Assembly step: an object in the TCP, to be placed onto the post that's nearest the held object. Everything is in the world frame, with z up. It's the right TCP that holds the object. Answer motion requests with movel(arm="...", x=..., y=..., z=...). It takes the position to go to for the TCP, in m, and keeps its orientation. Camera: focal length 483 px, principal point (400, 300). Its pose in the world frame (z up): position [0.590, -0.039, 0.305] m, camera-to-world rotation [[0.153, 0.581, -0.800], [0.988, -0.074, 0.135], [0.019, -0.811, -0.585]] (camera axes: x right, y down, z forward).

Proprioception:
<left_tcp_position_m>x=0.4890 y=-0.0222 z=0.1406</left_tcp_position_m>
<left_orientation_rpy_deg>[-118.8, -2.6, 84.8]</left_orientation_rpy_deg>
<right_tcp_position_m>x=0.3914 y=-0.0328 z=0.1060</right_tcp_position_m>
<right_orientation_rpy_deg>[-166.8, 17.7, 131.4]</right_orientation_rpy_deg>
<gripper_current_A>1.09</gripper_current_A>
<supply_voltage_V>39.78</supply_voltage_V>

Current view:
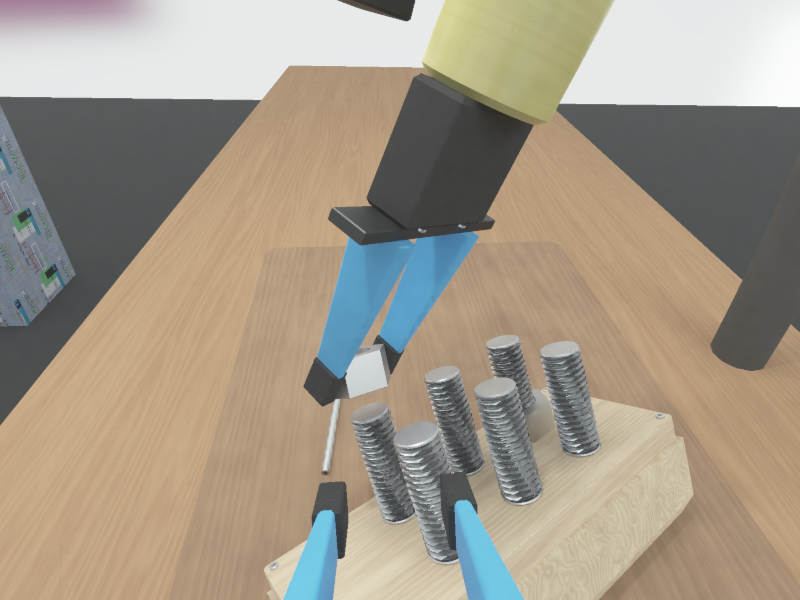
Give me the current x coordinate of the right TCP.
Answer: 0.3914
